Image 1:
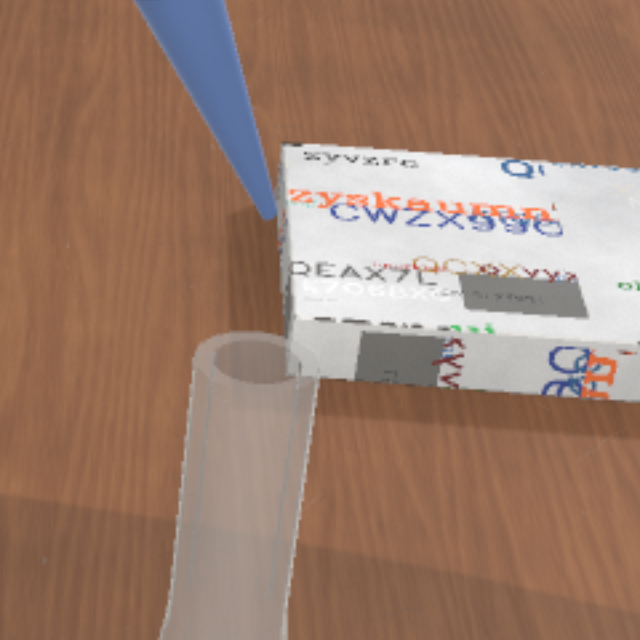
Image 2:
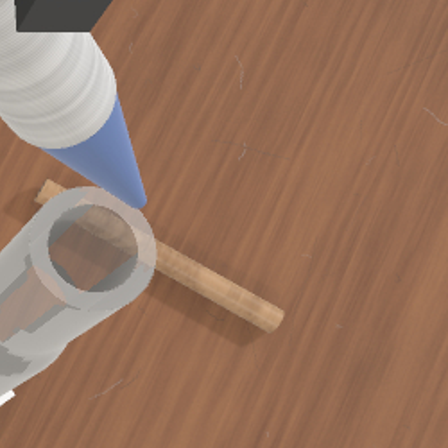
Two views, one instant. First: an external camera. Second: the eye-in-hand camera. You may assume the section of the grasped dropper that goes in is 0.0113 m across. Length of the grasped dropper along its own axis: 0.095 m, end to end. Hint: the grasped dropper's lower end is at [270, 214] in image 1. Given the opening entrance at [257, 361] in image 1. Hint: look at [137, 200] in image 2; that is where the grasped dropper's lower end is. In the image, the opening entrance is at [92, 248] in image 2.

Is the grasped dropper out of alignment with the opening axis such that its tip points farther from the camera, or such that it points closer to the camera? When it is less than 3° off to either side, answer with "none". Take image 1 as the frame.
farther
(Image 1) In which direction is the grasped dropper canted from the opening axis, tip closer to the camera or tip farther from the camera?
farther
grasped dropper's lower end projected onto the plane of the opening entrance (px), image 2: [91, 239]
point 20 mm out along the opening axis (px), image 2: [133, 213]
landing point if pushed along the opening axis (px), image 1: [252, 358]
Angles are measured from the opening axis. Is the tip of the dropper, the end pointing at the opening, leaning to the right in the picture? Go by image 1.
Yes
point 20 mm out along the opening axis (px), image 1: [272, 233]
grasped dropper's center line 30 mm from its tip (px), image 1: [195, 33]
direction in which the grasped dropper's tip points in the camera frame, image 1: [0.37, 0.66, 0.66]
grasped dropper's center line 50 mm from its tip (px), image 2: [33, 61]
